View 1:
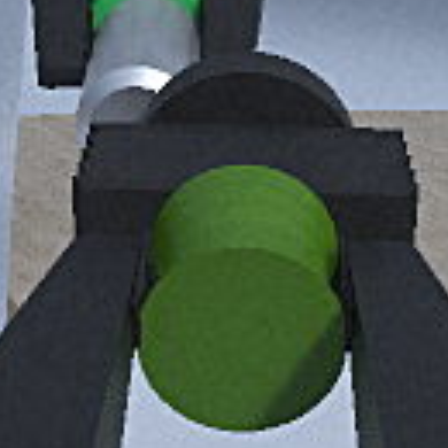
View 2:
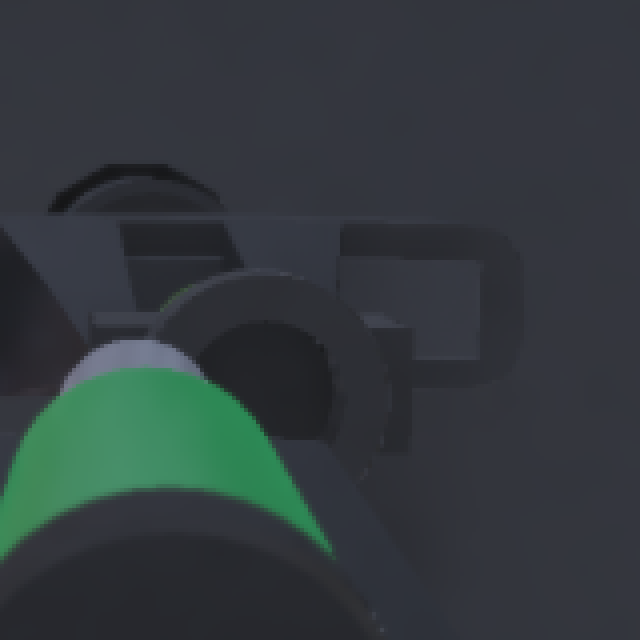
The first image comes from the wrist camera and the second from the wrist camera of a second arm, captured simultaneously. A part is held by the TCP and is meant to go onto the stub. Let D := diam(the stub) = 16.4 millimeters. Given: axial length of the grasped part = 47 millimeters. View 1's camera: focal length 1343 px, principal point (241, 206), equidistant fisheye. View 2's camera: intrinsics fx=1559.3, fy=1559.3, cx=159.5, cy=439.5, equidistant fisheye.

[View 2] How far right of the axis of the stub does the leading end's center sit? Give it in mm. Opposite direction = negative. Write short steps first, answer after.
Leading end at (264, 402), stub at (136, 416)
Gap along the axis ≈ 7.8 mm
Pushed straight on, it lands at (272, 413)
Its miss has a component of 136.2 px right
Scale that way ≈ 9.71 px/mm
Offset = 136.2 / 9.71 = 14.0 mm
Answer: 14.0
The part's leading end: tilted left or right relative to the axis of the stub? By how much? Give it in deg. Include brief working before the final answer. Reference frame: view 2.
Leading end at (264, 402)
30 mm back along its center line: (232, 367)
If it were straight, that would be at (241, 367)
The difference has a component of 9.1 px left
At about 7.85 px/mm, that's 9.1 / 7.85 = 1.2 mm
Its back end leans asin(1.2 / 30) = 2° that way, so its leading end points right
Answer: Right, 2 degrees
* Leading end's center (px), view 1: (246, 156)
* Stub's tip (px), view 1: (136, 131)
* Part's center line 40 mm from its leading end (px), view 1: (242, 308)
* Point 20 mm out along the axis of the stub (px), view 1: (128, 192)
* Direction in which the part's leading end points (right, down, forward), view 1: [0.01, -0.40, 0.92]
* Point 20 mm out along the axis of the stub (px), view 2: (133, 389)
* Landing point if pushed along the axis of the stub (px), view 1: (244, 134)
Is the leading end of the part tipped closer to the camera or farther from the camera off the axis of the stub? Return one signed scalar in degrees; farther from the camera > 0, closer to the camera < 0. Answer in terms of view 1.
0
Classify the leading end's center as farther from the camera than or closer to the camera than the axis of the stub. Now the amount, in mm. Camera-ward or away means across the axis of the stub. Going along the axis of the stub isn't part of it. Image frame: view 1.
Farther, 0.1 mm
